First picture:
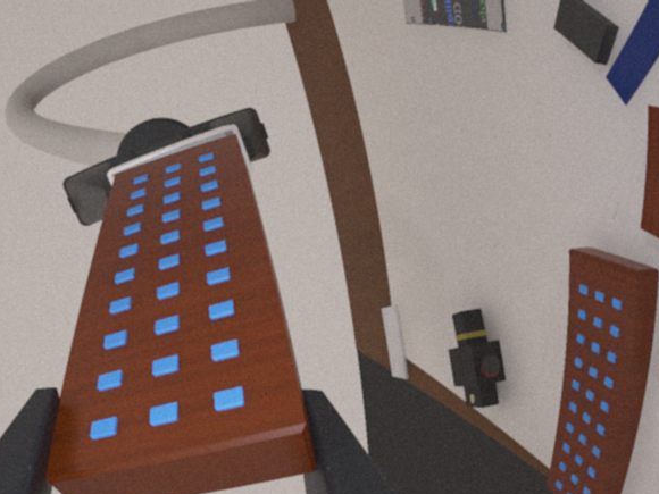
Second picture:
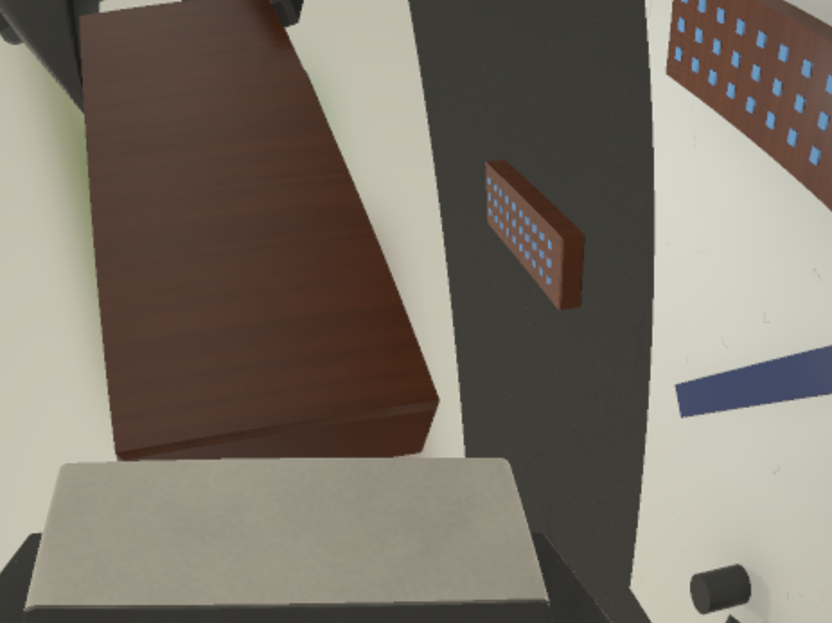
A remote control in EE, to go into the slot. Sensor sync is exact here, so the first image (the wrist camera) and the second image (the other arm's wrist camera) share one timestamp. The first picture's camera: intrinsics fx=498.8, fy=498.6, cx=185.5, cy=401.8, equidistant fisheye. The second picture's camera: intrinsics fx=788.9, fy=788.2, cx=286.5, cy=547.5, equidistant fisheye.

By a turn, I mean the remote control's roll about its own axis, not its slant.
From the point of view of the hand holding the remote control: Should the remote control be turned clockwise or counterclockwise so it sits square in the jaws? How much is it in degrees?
21 degrees clockwise

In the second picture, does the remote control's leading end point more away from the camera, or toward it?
Toward

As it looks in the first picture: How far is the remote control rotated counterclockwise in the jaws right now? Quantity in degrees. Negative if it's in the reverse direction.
21

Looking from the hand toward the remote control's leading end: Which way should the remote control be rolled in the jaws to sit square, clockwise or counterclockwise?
Clockwise
